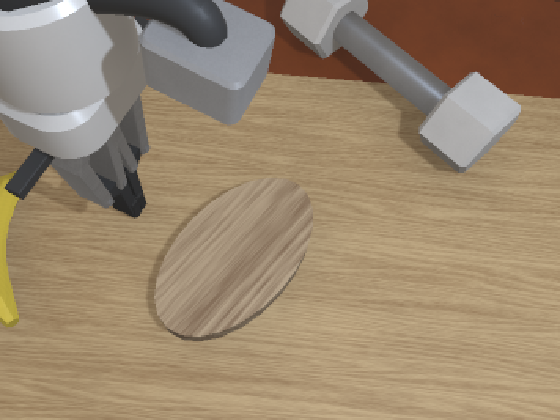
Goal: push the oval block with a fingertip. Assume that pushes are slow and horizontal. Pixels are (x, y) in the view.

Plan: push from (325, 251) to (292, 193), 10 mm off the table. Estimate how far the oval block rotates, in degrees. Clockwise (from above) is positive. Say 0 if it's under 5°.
-23
